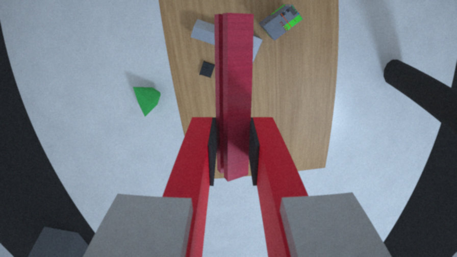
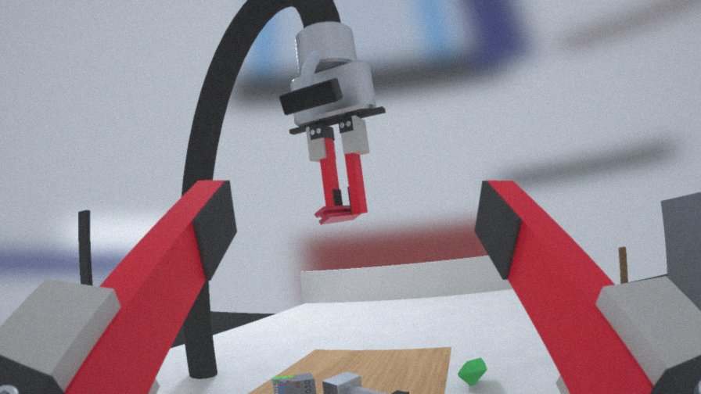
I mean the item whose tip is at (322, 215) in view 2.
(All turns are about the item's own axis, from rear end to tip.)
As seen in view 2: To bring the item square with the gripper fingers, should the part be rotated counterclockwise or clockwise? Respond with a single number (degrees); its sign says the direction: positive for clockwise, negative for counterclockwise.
28

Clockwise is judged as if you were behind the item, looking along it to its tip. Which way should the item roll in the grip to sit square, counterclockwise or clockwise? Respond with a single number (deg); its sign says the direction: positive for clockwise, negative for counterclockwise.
-28

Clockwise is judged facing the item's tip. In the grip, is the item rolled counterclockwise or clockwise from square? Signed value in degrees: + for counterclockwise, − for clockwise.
28

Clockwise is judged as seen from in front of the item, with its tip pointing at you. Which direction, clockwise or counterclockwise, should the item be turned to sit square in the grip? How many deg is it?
Clockwise, 28°
